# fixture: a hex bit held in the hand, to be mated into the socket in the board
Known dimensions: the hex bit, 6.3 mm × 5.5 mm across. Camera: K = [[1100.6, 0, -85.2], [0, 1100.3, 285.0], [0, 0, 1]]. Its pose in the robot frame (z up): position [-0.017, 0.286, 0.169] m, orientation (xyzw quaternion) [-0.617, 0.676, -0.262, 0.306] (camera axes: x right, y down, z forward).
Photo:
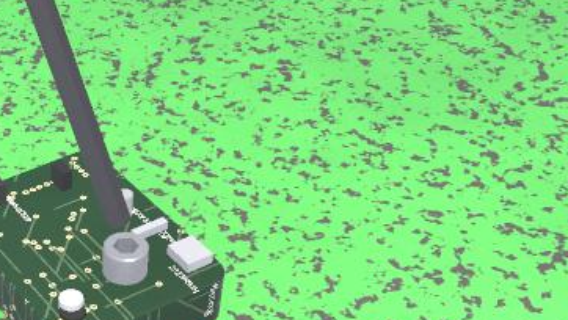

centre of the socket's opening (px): (125, 245)
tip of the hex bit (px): (119, 223)
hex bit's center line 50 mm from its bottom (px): (54, 42)
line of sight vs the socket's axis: 49 deg
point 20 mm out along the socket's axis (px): (129, 184)
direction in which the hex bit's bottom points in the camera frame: [0.38, 0.81, 0.44]
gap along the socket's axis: 10.3 mm
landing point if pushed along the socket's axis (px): (118, 254)

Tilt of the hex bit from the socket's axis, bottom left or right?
right

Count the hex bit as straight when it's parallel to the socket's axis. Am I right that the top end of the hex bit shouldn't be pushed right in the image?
No

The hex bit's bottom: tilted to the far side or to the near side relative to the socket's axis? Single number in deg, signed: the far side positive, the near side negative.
-10

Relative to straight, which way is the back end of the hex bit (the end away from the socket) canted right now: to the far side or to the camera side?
Far side

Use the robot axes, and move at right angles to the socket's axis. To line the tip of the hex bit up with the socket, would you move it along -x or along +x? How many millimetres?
+x, 3.1 mm

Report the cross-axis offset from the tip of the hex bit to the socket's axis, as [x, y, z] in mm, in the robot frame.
[3.1, -2.6, 0.0]

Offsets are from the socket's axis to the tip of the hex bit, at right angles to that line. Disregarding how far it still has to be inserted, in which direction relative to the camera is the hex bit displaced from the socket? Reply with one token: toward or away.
toward

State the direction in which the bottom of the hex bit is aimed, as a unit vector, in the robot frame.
[-0.24, -0.29, -0.93]
